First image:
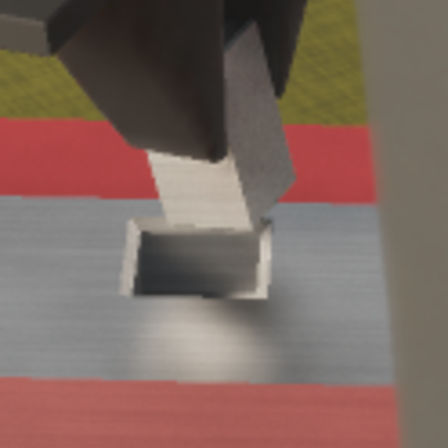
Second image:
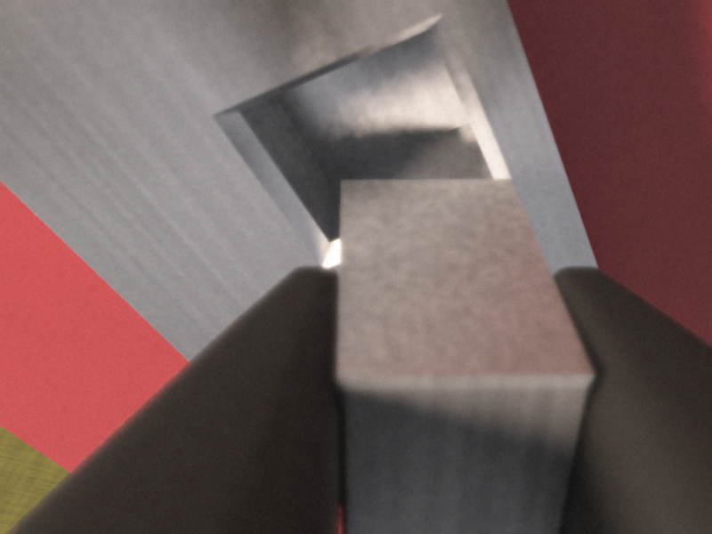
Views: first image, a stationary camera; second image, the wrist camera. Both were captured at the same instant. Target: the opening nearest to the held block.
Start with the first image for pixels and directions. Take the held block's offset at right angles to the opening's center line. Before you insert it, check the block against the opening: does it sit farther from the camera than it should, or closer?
Farther
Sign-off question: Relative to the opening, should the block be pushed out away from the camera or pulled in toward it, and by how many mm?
In toward the camera, 1.7 mm
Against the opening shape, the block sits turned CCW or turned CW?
CW
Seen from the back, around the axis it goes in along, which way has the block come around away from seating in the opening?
Clockwise
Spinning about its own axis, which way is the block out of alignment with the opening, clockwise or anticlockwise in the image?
It's out clockwise.
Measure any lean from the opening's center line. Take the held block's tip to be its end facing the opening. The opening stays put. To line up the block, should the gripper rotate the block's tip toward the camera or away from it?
Rotate the tip 4.9° away from the camera.
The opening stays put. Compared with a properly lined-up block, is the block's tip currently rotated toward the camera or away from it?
The tip is rotated 4.9° toward the camera.
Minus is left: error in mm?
6.5 mm
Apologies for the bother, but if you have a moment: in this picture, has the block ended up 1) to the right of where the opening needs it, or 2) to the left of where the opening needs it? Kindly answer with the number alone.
1
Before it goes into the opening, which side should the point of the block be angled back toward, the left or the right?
It should be angled back toward the left.
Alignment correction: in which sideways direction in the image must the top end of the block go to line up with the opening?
Right
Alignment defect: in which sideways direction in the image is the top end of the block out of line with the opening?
Left
